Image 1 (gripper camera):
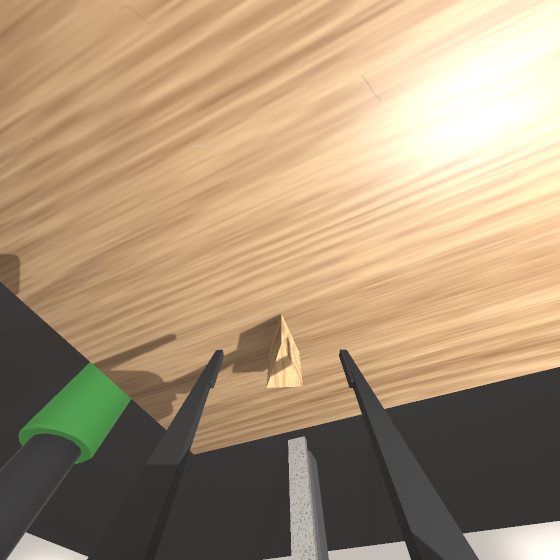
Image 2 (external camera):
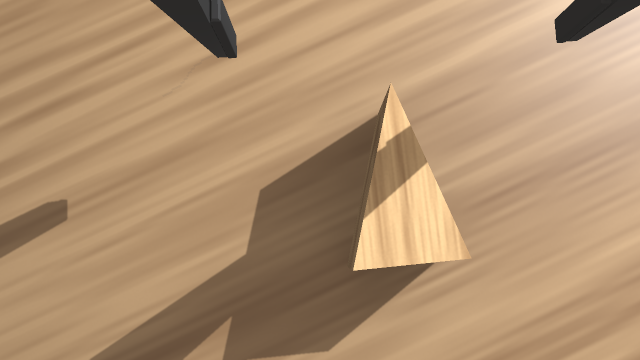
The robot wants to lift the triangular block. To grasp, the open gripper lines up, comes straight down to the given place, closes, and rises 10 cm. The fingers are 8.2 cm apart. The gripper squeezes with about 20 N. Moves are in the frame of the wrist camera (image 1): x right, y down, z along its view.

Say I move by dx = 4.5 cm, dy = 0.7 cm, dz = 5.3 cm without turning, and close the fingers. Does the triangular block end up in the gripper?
No.

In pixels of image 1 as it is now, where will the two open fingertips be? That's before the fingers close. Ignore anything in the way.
(285, 341) and (371, 340)
